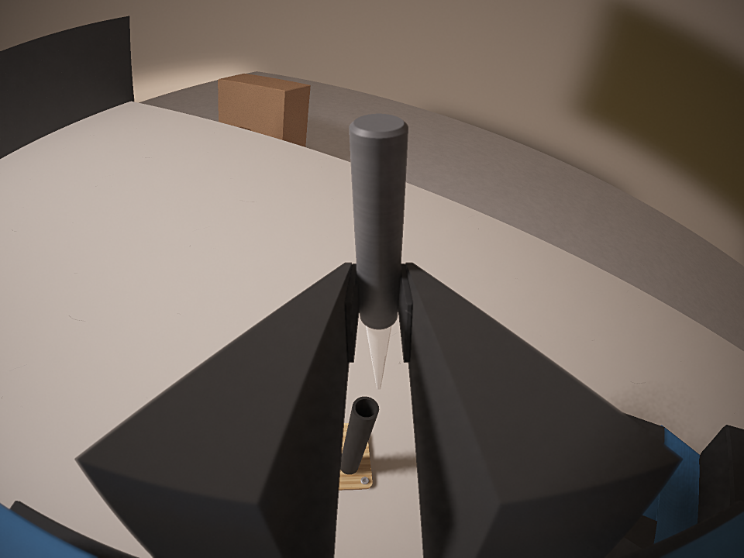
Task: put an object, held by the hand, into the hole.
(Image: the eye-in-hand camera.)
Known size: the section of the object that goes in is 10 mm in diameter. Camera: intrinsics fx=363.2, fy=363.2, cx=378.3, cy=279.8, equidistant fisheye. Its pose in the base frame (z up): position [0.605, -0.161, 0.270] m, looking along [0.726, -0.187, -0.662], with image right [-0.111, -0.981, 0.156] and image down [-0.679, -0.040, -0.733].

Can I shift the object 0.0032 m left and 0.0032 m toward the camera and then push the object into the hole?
Not yet. Swing the object's top 8 degrees right and 7 degrees away from the camera, pivoting on its tip. Then make that move, and guide it straight in.
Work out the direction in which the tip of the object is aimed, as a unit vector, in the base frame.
[0.06, -0.16, -0.98]
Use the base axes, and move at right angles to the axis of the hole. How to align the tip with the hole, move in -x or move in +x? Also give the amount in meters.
-x, 0.0019 m
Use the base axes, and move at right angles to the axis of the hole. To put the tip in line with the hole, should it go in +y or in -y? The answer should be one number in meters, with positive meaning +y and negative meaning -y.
0.0041
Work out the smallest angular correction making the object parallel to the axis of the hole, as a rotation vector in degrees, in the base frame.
[9, 4, 0]
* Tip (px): (378, 387)
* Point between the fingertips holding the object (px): (378, 288)
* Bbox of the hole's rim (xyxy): [355, 399, 376, 417]
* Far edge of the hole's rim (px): (368, 399)
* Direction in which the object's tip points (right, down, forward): [0.00, 0.69, 0.73]
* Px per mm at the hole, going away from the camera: 1.7
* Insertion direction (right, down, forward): [-0.16, 0.73, 0.66]
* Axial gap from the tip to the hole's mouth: 0.0169 m
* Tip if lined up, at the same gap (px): (370, 391)
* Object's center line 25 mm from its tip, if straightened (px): (388, 356)
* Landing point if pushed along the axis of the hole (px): (373, 404)
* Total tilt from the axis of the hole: 10 degrees
